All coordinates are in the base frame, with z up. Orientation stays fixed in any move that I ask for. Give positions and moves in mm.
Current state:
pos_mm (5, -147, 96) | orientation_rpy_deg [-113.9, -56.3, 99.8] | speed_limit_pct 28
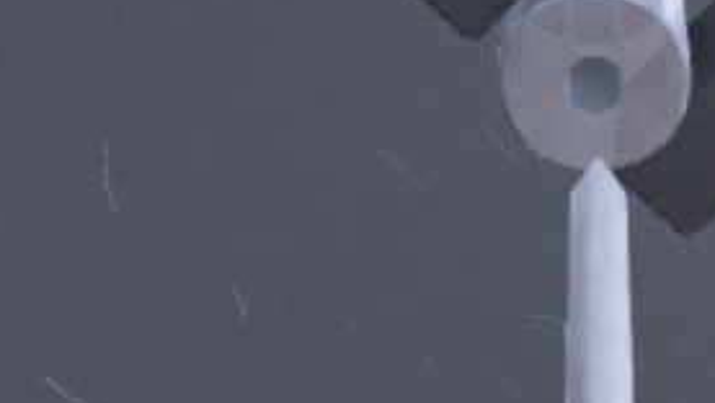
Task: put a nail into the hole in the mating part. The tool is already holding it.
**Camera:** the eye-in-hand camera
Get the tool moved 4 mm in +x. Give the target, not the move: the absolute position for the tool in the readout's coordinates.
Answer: (9, -147, 96)
